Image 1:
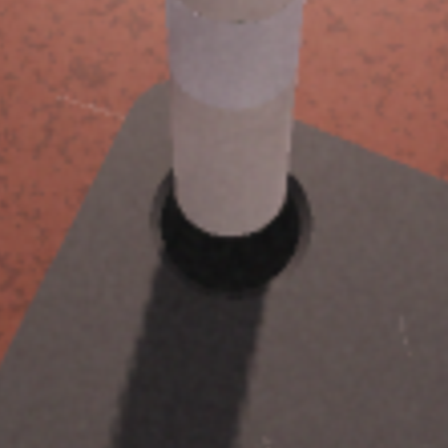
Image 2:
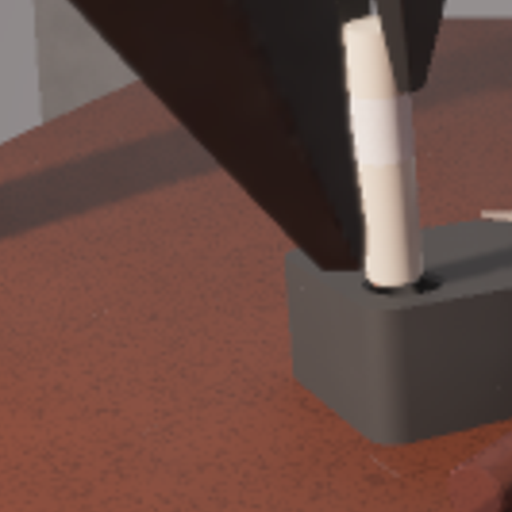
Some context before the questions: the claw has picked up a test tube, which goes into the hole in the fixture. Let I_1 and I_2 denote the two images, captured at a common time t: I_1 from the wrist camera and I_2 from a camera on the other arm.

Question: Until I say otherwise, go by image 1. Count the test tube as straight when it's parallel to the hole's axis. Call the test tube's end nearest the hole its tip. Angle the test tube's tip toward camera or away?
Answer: away
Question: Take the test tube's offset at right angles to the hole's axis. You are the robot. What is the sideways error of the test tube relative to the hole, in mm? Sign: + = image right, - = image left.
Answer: -1.1 mm
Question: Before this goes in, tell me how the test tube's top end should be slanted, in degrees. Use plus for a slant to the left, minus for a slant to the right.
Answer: -6°
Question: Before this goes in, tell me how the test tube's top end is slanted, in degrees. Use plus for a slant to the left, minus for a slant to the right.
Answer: +6°
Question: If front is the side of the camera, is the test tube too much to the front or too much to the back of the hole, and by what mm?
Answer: Too much to the back, 2.8 mm.
